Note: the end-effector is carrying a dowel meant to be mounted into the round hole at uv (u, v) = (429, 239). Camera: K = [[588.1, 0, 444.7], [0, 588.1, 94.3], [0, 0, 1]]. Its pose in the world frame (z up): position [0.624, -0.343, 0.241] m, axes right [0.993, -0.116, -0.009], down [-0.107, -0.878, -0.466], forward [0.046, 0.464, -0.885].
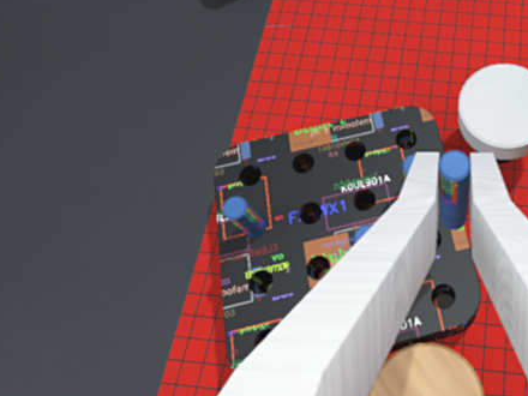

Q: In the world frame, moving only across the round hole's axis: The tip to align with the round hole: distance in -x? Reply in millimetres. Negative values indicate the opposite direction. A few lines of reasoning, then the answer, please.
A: Move right ≈ -8.8 mm, along [0.99, -0.12, 0.00]
Move down in the image ≈ -1.0 mm, along [-0.12, -0.99, 0.00]
x: -8.8 × 0.99 + -1.0 × -0.12 = -8.6 mm
Answer: 8.6
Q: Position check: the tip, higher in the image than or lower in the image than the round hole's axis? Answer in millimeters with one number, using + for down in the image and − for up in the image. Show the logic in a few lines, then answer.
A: Tip at [454, 217], round hole at [429, 239]
Gap along the axis ≈ 32.0 mm
Pushed straight in, it lands at [453, 242]
Its miss has a component of 2.8 px down in the image
Scale that way ≈ 2.72 px/mm
Offset = 2.8 / 2.72 = 1.0 mm
Answer: 1.0
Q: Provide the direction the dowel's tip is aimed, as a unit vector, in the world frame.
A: [0.00, 0.00, -1.00]
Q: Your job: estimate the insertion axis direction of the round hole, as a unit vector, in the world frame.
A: [0.00, 0.00, -1.00]
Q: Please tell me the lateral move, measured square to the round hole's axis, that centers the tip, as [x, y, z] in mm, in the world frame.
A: [-8.6, 2.0, 0.0]
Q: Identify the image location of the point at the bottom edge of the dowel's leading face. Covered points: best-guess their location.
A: [454, 228]
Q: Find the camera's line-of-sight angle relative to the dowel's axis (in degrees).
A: 16
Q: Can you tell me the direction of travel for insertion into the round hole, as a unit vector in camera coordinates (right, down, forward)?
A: [0.01, 0.47, 0.88]
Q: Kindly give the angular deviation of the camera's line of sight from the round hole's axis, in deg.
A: 14
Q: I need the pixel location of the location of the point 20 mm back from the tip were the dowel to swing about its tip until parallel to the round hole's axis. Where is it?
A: [454, 198]
